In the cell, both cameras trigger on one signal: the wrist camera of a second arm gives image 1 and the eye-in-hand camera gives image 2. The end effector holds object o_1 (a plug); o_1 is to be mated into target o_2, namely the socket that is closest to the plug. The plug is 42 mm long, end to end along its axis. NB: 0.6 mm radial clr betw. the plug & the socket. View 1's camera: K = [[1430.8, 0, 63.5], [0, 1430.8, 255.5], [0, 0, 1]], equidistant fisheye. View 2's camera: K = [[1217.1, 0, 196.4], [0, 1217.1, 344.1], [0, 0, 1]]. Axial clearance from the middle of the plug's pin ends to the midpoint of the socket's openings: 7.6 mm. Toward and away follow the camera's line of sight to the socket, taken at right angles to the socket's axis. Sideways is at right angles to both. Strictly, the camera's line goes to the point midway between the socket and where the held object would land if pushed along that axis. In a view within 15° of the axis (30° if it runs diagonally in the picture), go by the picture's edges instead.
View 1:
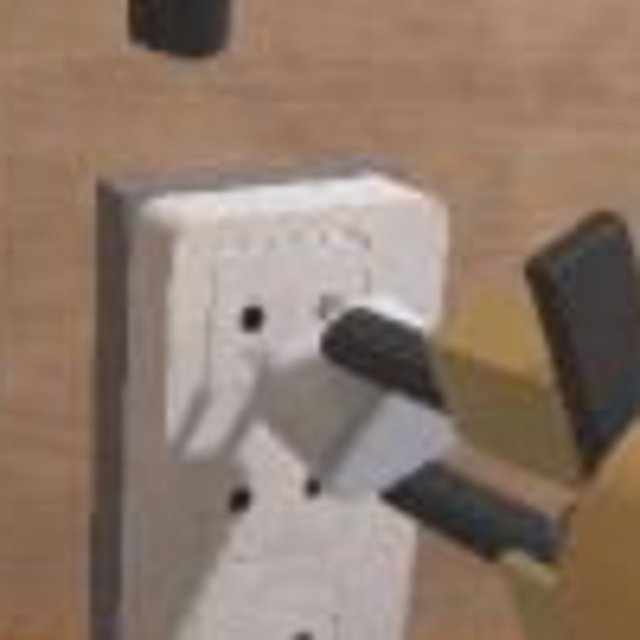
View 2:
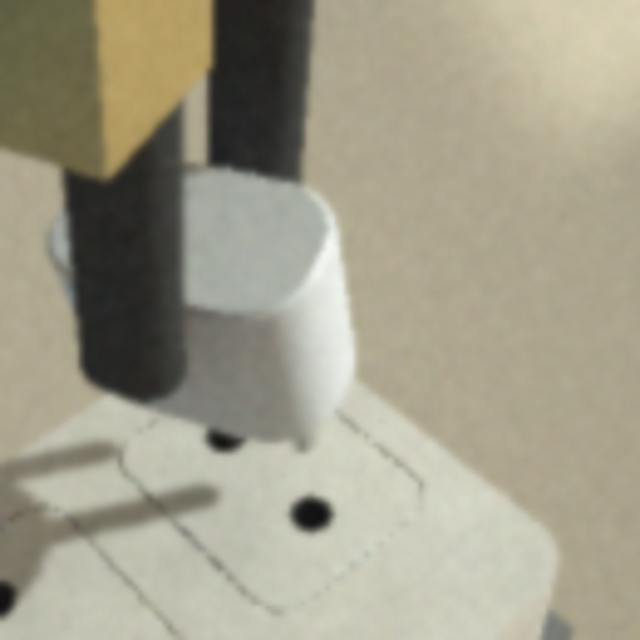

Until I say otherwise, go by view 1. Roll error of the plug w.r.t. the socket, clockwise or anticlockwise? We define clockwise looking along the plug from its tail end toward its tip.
Anticlockwise
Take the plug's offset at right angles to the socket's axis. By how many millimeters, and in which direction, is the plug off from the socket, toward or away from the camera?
4 mm toward the camera
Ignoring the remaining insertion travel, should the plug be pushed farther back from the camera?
Yes.
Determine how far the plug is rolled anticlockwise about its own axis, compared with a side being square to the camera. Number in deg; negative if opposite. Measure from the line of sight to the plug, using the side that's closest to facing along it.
-24.1
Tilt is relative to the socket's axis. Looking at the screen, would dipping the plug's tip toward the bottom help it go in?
Yes
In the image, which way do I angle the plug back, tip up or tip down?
Tip down
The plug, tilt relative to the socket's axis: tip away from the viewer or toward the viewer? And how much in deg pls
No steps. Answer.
Toward, 4.2 degrees
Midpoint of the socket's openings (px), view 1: [291, 313]
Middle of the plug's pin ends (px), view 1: [290, 328]
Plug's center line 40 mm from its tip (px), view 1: [399, 425]
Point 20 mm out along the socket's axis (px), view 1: [343, 344]
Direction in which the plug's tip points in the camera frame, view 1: [-0.37, -0.41, 0.83]
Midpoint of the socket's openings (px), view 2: [267, 474]
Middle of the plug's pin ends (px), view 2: [242, 423]
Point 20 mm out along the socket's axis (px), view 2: [261, 387]
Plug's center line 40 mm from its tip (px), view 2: [189, 241]
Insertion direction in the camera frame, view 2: [0.08, 0.67, 0.74]
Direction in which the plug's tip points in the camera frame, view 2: [0.19, 0.59, 0.78]
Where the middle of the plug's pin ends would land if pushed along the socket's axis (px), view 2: [245, 454]
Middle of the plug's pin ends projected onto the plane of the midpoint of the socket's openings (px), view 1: [272, 316]
